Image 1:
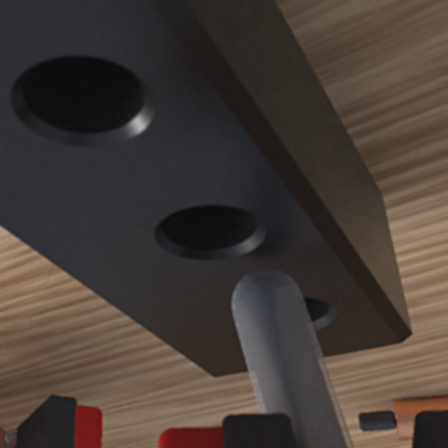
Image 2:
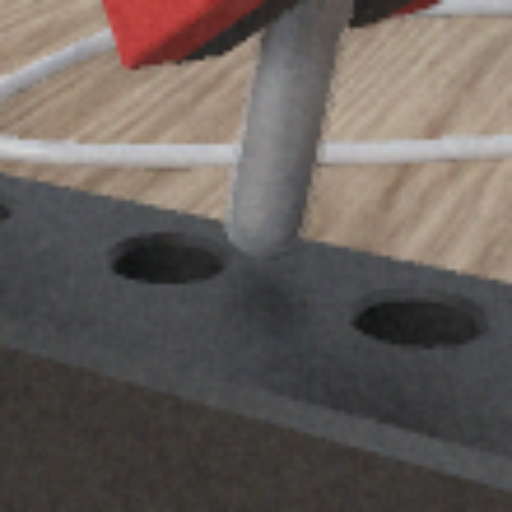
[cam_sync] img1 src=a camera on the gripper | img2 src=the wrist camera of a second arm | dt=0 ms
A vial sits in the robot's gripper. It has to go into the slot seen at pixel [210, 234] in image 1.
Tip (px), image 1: (258, 273)
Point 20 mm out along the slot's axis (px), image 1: (217, 407)
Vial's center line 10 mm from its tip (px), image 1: (281, 349)
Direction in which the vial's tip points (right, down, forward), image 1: [-0.21, -0.77, 0.61]
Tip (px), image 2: (259, 256)
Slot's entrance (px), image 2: (168, 257)
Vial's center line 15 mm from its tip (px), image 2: (286, 113)
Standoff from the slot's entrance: 1.5 mm
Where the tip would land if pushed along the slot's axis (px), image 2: (259, 269)
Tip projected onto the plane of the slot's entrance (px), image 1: (257, 262)
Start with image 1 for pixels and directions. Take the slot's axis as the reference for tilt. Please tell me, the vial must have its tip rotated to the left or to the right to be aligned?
To the right.
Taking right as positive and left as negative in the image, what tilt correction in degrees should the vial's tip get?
11°
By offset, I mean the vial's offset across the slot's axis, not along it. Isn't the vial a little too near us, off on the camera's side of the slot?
No
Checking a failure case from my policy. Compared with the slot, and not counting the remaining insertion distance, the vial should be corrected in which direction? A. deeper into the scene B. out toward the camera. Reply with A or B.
B
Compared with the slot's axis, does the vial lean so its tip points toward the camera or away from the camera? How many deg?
1° toward
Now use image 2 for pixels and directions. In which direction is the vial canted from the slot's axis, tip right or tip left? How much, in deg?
10° left
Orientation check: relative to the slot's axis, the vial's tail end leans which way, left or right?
Right
